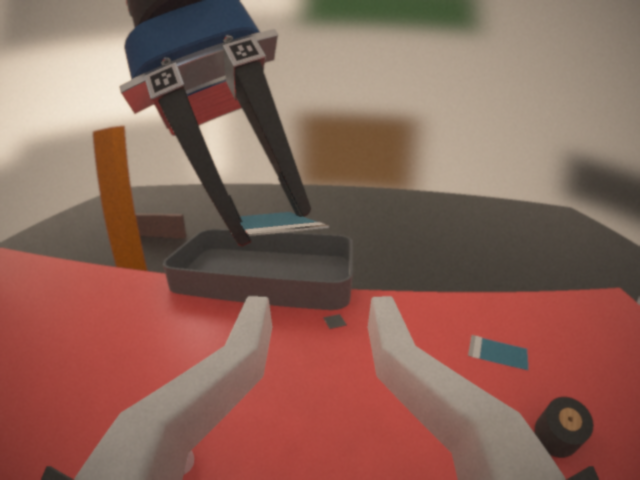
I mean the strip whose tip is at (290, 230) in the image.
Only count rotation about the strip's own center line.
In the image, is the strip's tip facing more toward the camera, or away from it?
toward

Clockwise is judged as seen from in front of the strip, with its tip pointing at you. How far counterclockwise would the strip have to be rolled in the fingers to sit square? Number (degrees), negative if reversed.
20
